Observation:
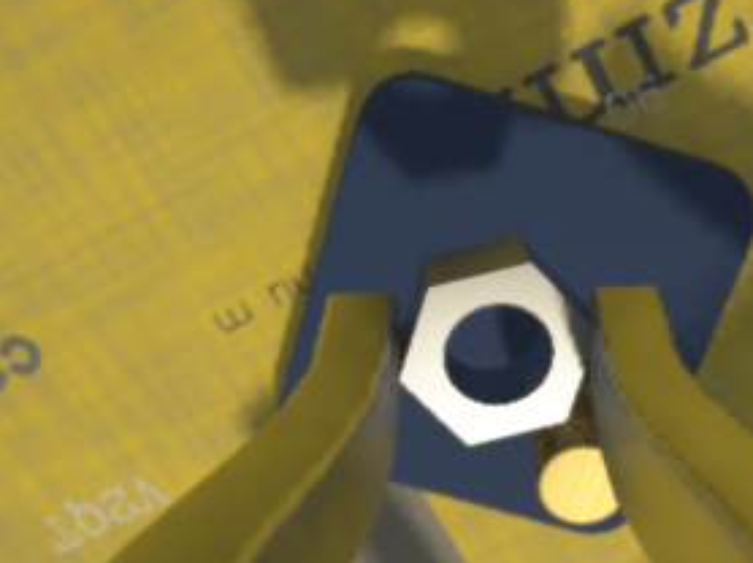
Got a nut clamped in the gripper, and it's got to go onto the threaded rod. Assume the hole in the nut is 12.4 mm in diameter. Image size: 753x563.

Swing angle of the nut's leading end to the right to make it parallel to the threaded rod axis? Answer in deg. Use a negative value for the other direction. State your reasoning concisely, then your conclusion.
Leading end at [488, 320]
10 mm back along its center line: [498, 355]
If it were straight, that would be at [489, 355]
The difference has a component of 9.2 px to the right
At about 9.16 px/mm, that's 9.2 / 9.16 = 1.0 mm
Its rear end leans asin(1.0 / 10) = 6° that way, so its leading end points to the left
=> 6
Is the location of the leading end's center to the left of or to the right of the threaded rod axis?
left
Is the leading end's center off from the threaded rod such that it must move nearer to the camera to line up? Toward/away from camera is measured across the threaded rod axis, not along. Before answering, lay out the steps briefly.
Leading end at [488, 320], threaded rod at [583, 485]
Gap along the axis ≈ 5.3 mm
Pushed straight on, it lands at [488, 304]
Its miss has a component of 189.4 px nearer to the camera
Scale that way ≈ 7.22 px/mm
Offset = 189.4 / 7.22 = 26.2 mm
=> no
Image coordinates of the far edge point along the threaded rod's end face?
[586, 524]
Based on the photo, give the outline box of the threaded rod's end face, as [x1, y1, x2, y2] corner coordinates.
[538, 446, 627, 524]
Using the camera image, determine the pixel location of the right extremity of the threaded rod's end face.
[627, 481]
